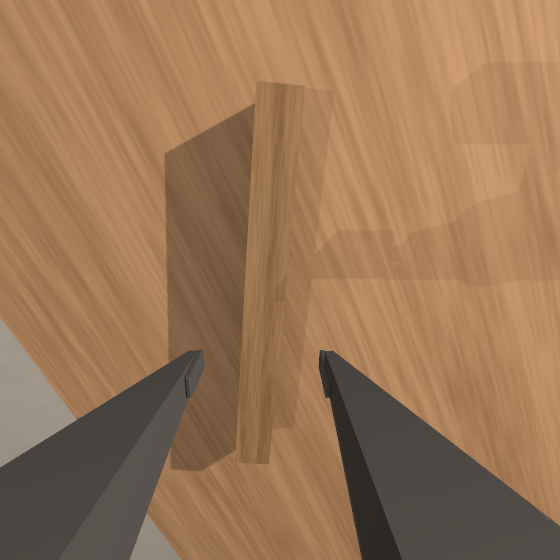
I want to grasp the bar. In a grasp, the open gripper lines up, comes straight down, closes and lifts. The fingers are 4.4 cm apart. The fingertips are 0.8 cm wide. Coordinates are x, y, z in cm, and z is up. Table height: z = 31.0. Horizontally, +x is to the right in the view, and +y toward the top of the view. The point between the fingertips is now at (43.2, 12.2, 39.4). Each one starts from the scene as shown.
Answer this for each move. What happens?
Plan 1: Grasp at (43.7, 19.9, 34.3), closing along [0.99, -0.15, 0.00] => The fingers miss it, and close on air.
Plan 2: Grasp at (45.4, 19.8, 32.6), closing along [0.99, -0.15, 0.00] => A finger hits the bar on the way in.
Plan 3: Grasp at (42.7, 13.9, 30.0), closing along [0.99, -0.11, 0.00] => A finger hits the table on the way in.
